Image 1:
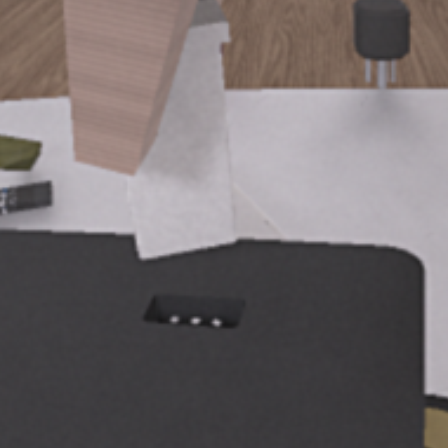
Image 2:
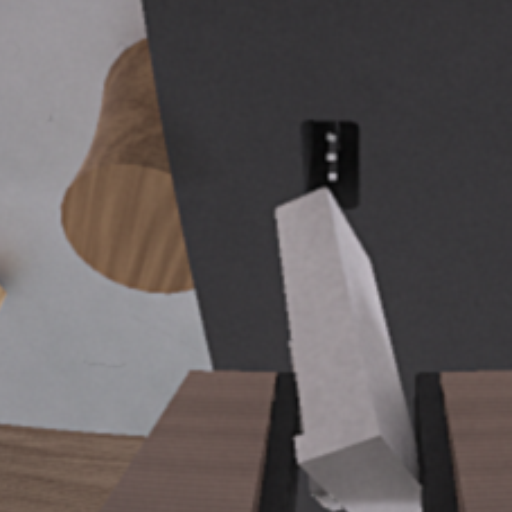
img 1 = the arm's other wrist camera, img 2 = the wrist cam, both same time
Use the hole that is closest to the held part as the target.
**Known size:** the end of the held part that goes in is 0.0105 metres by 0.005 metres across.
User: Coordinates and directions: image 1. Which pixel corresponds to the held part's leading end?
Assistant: (185, 237)
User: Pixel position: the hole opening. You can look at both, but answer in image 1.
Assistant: (194, 310)
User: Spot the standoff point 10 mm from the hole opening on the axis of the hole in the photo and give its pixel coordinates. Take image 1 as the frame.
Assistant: (186, 235)
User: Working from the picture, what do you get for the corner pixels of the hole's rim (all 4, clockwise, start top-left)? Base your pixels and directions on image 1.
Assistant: (154, 293), (247, 299), (237, 328), (140, 321)
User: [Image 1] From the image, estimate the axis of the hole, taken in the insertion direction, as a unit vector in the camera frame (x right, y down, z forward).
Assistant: [0.12, 0.83, 0.54]
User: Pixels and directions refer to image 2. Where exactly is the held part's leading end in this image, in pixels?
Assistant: (324, 235)
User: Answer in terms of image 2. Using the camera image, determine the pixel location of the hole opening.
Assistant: (330, 166)
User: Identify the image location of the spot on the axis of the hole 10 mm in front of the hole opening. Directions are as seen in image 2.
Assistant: (323, 235)
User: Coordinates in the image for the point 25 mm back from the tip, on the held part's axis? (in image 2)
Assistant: (371, 474)
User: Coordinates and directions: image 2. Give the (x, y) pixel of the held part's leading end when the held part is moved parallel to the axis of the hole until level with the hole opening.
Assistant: (331, 167)
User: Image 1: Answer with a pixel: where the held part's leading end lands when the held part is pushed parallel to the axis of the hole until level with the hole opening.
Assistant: (193, 310)
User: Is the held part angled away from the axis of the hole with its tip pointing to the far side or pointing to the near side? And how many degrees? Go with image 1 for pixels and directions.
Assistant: far side, 12 degrees
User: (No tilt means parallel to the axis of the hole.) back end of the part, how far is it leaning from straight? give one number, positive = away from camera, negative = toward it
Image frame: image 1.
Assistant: -12°
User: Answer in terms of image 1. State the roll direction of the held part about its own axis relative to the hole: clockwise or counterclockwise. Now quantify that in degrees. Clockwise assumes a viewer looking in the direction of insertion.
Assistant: counterclockwise, 22 degrees
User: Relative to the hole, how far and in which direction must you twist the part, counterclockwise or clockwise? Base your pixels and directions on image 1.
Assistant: Twist it 22° clockwise.
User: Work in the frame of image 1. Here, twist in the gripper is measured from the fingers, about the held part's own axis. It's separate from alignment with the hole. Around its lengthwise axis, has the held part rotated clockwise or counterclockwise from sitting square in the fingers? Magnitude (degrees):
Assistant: counterclockwise, 22 degrees
